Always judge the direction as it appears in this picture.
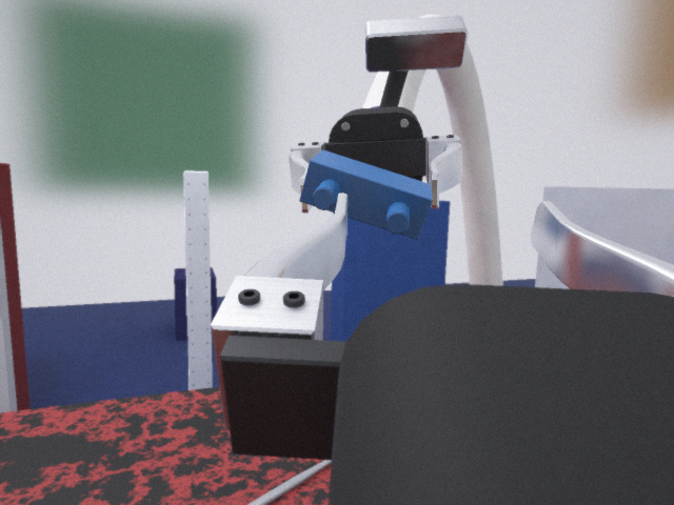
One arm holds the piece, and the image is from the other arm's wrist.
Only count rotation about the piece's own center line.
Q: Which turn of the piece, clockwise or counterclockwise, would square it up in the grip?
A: counterclockwise
